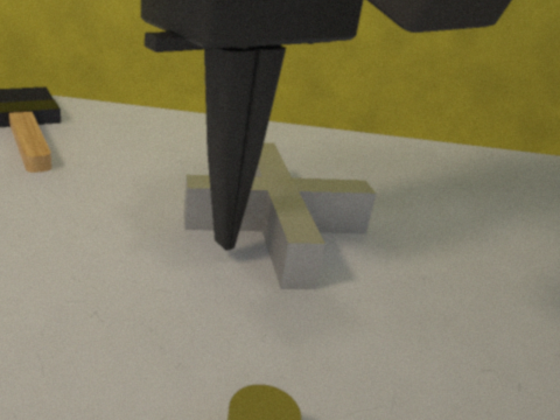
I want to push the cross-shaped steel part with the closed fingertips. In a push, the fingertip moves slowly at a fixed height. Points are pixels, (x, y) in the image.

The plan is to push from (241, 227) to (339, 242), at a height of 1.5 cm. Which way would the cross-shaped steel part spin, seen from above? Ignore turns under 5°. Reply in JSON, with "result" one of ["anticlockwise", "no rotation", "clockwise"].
{"result": "anticlockwise"}
